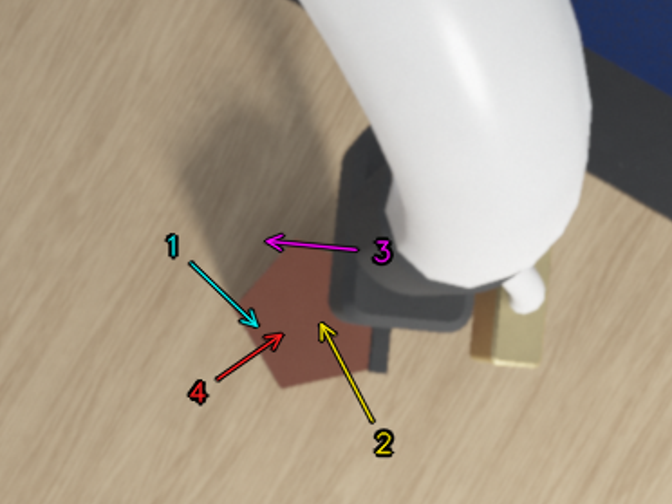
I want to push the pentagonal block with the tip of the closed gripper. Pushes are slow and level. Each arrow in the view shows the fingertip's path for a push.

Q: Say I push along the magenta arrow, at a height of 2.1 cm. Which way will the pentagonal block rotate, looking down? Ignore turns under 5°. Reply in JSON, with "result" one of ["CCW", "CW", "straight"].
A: {"result": "CCW"}
